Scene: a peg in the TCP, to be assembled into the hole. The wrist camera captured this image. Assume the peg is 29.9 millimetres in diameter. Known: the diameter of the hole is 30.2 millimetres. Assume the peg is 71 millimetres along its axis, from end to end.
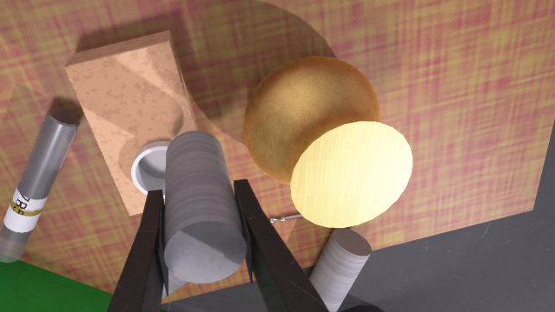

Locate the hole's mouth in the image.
(162, 173)
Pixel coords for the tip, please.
(194, 156)
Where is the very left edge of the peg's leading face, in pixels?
(165, 157)
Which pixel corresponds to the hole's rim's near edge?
(161, 150)
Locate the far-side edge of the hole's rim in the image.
(164, 195)
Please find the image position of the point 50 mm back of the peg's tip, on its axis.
(201, 216)
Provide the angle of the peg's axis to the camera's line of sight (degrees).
30°
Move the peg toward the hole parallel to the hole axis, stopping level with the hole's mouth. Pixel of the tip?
(193, 146)
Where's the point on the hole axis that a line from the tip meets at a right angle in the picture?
(162, 184)
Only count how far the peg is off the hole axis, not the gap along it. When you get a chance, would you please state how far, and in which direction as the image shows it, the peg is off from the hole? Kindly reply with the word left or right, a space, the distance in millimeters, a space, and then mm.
right 17.5 mm
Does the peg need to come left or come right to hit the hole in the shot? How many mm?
Left, 17.5 mm
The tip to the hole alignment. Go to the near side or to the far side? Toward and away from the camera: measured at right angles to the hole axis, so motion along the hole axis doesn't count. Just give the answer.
far side
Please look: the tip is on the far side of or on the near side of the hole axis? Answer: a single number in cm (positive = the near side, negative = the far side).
1.68
